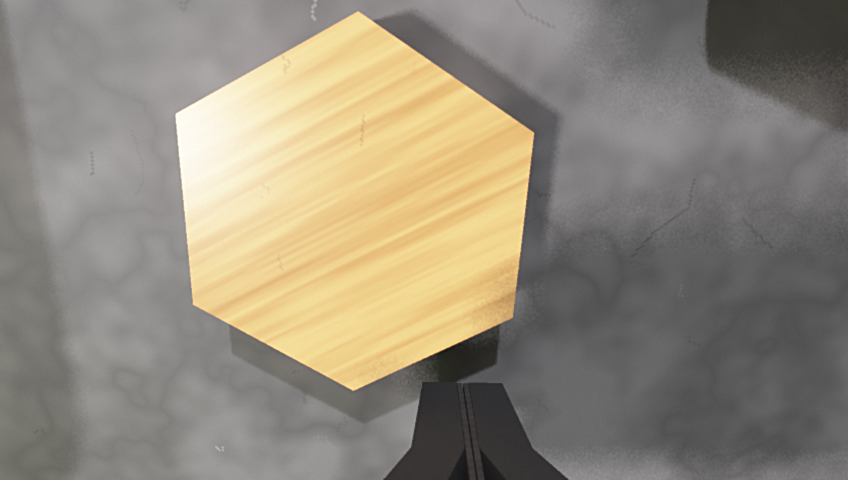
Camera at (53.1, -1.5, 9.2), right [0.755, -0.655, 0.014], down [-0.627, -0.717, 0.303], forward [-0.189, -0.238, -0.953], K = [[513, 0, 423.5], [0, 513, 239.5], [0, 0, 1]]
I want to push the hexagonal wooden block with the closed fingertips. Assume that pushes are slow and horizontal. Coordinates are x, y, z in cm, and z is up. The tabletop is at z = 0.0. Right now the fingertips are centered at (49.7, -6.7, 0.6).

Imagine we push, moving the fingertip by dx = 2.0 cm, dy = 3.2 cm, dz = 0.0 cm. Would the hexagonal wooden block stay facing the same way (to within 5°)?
No.

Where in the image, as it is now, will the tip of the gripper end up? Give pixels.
(430, 223)

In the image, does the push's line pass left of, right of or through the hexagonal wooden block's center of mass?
Right of it

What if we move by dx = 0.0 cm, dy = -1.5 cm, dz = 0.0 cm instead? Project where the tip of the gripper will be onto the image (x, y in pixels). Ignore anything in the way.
(508, 452)
